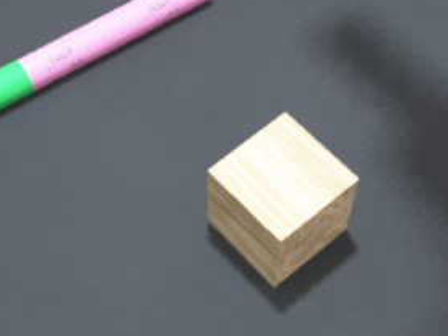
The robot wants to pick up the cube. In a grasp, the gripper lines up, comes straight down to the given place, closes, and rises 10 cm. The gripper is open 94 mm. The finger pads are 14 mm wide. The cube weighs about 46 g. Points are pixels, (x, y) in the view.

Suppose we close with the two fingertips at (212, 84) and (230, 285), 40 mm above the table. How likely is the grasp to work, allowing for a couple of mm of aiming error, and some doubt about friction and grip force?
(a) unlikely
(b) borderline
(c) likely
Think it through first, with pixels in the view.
Way in: clear.
The fingers overlap it by 3 mm from their tips.
They meet a corner or a slope.
That's too steep for friction to hold.
Answer: a
